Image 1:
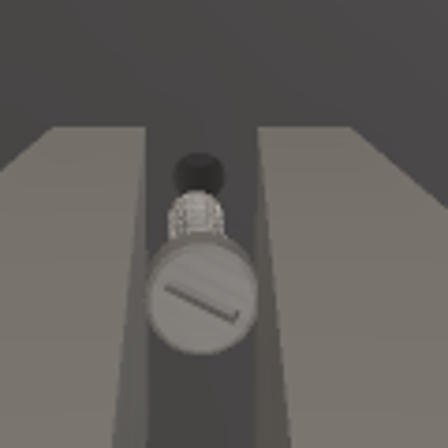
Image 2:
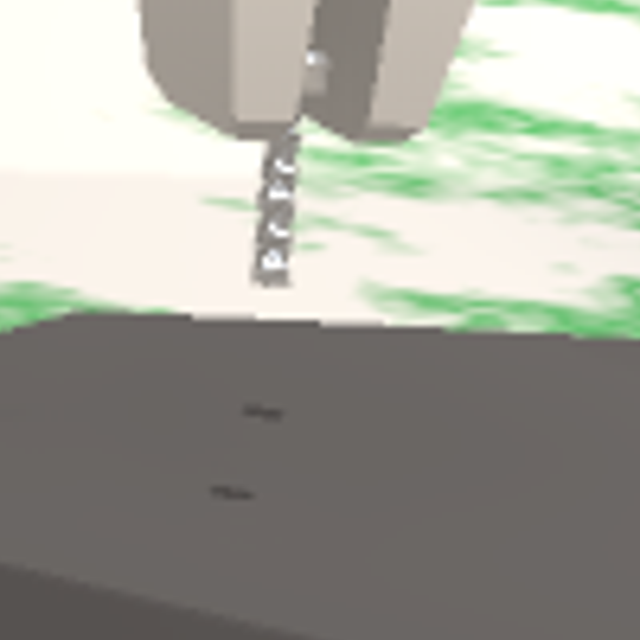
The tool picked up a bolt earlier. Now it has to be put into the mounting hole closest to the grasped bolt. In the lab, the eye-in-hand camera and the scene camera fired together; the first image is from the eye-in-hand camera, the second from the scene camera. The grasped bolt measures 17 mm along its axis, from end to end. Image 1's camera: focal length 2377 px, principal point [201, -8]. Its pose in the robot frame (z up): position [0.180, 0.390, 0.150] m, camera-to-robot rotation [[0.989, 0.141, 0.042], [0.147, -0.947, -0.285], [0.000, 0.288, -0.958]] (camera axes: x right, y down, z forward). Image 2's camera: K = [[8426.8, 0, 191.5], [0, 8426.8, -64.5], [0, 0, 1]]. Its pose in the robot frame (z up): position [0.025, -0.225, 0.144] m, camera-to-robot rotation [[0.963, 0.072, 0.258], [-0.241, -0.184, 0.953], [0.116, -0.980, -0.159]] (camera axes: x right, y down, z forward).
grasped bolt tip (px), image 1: [196, 215]
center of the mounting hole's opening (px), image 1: [199, 177]
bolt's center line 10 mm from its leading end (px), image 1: [199, 264]
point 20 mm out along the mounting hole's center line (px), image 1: [198, 316]
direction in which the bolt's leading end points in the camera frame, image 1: [-0.02, -0.16, 0.99]
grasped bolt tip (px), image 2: [269, 285]
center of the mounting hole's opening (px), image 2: [262, 412]
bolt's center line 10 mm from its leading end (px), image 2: [281, 145]
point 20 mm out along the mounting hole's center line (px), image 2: [296, 138]
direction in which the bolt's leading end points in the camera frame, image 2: [-0.08, 1.00, 0.03]
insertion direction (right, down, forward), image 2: [-0.12, 0.98, 0.16]
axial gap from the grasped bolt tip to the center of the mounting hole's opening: 0.90 cm
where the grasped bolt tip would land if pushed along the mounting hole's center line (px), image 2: [254, 408]
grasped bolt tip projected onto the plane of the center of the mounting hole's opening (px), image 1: [196, 159]
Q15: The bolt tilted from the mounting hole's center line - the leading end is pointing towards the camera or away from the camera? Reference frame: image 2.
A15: towards
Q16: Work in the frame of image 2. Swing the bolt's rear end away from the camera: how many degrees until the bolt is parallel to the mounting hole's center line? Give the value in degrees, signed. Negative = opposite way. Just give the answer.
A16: -7.3
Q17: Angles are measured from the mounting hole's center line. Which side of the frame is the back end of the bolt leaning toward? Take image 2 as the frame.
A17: Left
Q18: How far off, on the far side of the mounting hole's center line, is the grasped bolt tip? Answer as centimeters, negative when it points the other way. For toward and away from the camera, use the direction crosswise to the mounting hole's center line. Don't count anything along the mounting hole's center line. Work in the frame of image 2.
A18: 0.10
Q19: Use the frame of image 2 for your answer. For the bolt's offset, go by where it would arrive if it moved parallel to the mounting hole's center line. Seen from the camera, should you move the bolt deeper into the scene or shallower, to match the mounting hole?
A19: Shallower
